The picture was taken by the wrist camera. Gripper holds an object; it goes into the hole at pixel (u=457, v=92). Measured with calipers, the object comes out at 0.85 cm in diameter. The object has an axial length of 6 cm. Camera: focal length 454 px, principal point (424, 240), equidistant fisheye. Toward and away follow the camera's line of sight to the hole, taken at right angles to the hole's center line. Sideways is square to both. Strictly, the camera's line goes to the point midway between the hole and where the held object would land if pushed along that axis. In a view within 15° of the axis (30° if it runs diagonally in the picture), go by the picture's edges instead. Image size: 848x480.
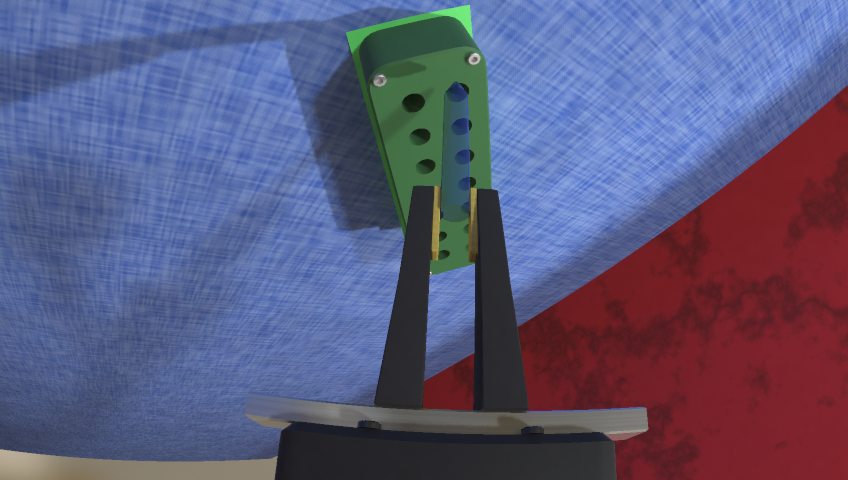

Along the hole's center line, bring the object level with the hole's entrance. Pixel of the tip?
(449, 70)

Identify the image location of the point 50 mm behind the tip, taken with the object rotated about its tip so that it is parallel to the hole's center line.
(501, 177)

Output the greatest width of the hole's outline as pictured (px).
23 px

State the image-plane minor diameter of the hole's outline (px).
18 px

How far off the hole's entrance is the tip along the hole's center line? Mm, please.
9 mm

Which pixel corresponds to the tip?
(456, 83)

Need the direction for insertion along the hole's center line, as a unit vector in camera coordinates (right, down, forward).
[-0.22, -0.78, 0.59]

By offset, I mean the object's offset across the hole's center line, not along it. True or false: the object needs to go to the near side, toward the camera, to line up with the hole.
False

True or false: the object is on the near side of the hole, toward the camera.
True

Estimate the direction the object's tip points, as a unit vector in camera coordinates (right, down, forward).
[0.05, -0.84, 0.54]

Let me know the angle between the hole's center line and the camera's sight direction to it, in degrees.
38°

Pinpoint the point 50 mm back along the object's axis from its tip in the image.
(455, 186)
